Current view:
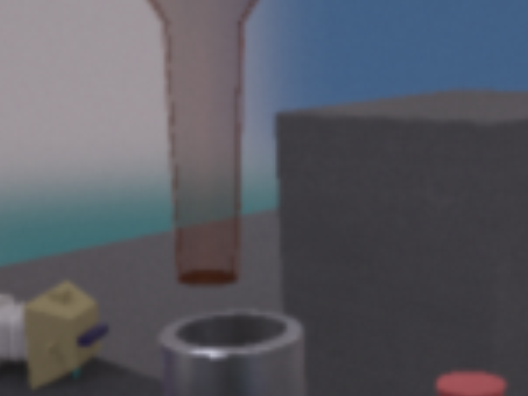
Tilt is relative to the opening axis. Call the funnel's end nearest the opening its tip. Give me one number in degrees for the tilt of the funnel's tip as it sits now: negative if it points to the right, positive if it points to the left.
+3°

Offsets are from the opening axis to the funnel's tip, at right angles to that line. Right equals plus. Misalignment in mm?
-3.9 mm

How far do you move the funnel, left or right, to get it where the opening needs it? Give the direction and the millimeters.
3.9 mm right

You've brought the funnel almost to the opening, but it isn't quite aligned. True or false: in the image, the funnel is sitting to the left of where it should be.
True
